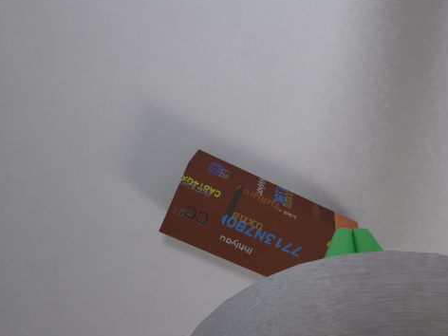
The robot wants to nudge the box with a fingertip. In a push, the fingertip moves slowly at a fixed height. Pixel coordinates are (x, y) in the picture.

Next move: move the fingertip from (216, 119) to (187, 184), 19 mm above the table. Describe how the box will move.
It slides, and turns counterclockwise by about 15° (seen from above).

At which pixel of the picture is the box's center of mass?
(261, 226)

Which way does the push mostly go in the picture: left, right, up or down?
down
